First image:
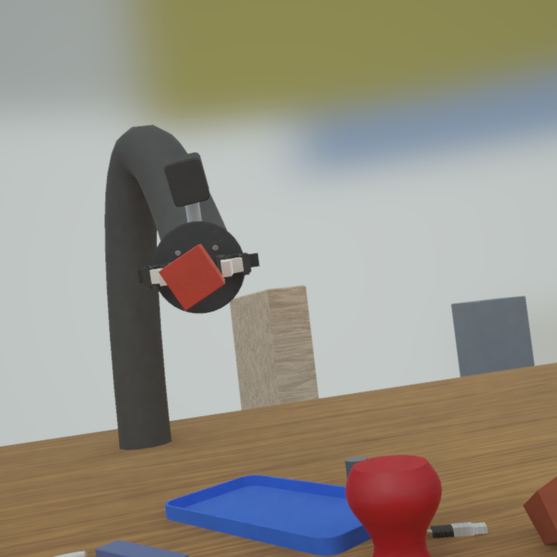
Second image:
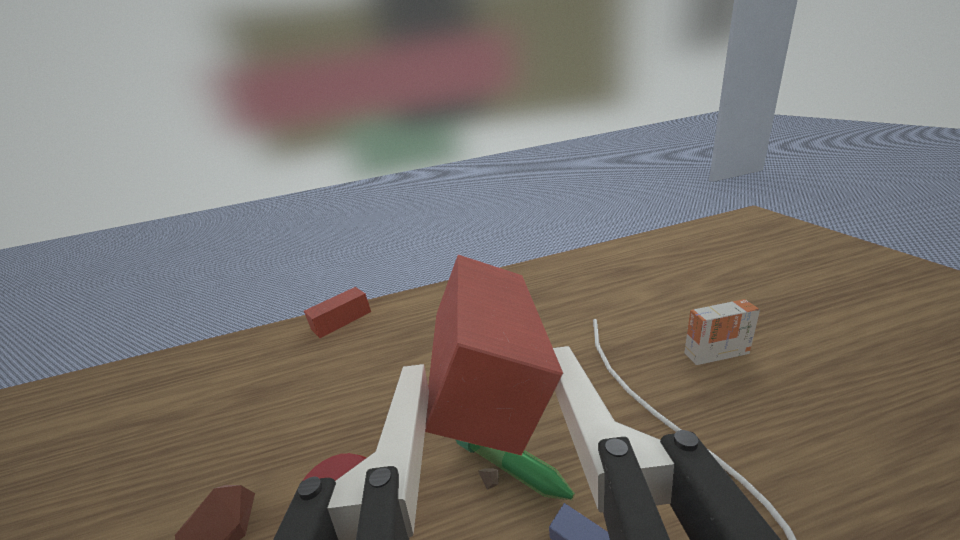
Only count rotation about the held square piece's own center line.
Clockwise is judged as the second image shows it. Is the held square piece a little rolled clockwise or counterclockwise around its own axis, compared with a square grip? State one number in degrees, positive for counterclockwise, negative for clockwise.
-26
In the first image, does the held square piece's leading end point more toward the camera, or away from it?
toward
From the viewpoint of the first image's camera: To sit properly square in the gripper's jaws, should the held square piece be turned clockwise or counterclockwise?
clockwise
